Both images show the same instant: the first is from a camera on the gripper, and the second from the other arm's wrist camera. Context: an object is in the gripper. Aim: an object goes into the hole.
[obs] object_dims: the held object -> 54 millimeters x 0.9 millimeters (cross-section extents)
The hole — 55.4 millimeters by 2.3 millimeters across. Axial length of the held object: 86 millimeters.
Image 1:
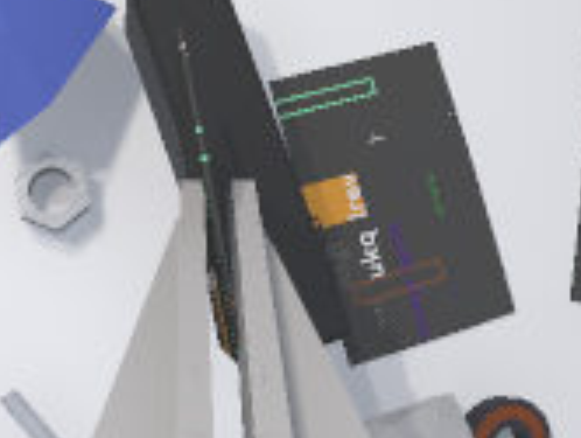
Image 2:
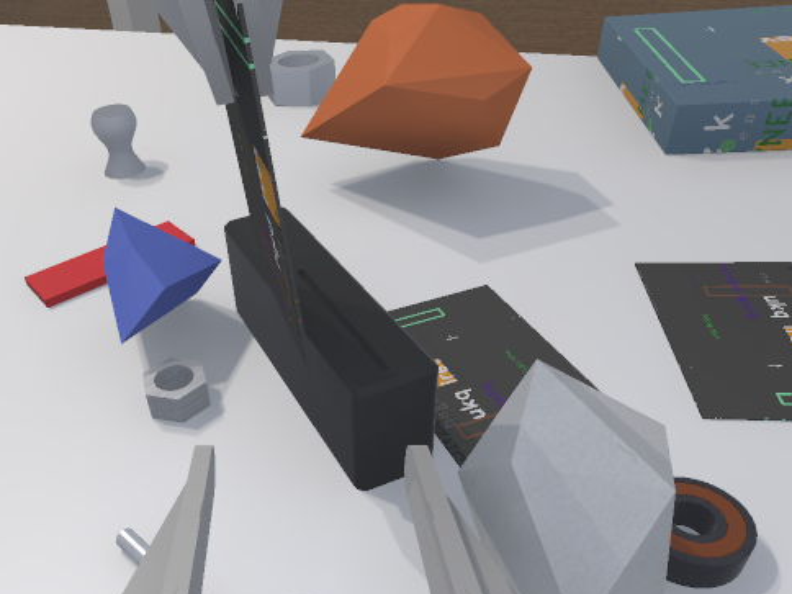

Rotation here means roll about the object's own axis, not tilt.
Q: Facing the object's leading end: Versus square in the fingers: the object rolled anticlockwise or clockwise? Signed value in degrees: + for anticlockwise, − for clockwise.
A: -10.6
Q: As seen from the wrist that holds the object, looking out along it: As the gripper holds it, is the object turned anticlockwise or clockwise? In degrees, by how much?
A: Anticlockwise, 10.6 degrees
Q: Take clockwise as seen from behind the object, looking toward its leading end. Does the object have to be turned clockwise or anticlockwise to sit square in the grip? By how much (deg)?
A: Clockwise, 10.6 degrees
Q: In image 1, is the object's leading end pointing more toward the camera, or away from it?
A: Away
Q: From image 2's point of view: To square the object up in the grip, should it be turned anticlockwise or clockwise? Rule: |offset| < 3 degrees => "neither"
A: Clockwise
